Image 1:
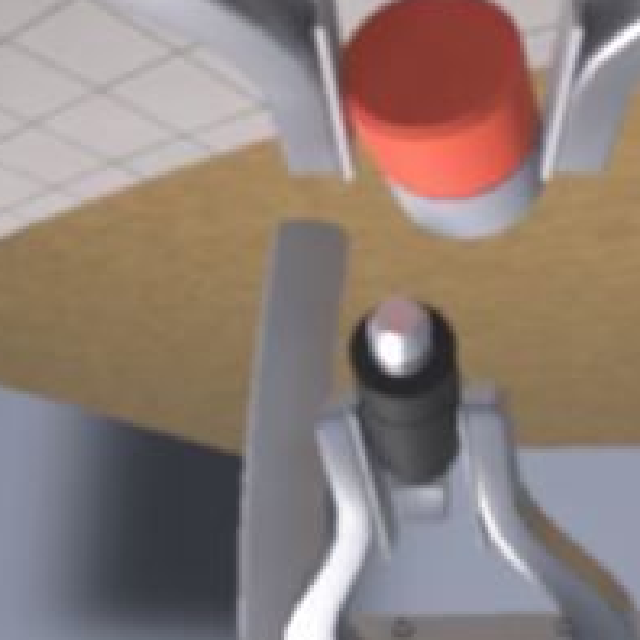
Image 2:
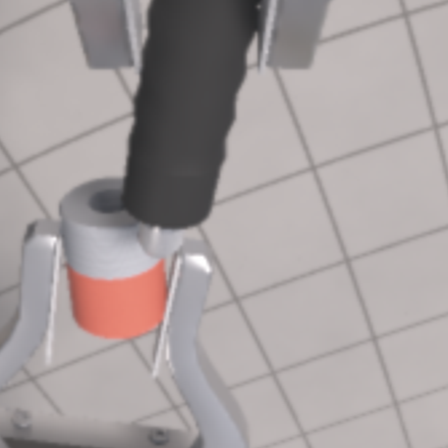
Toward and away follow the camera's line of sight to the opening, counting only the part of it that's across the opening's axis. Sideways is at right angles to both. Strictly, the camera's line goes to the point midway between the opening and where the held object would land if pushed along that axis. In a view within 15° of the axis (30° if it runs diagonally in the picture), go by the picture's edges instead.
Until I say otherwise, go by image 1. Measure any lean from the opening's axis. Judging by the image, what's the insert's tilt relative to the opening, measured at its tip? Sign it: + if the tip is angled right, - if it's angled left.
11°

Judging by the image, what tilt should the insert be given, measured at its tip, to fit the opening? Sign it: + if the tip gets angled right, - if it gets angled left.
-11°

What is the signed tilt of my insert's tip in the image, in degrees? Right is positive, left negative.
11°

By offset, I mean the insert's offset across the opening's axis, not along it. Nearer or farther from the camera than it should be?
nearer

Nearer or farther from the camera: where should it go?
farther

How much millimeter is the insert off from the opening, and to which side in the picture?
14.9 mm to the left

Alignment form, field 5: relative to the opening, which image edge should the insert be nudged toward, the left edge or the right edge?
Right edge

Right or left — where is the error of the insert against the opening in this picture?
Left
